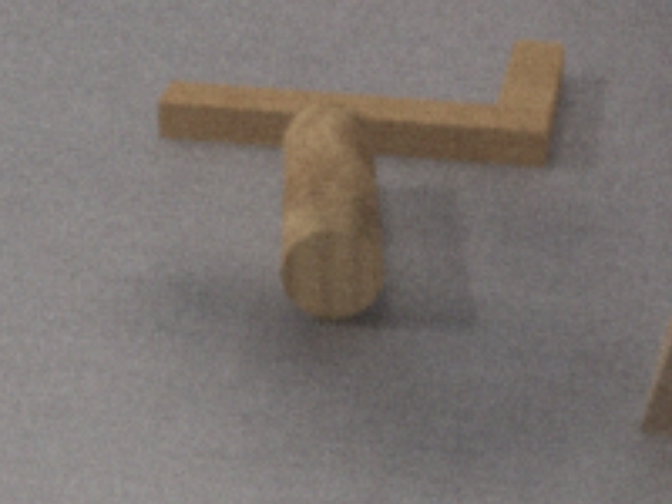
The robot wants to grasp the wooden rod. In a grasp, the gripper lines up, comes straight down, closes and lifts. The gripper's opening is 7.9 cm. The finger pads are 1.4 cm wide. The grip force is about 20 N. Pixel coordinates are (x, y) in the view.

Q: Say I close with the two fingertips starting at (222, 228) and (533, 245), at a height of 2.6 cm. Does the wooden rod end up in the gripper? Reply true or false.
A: false
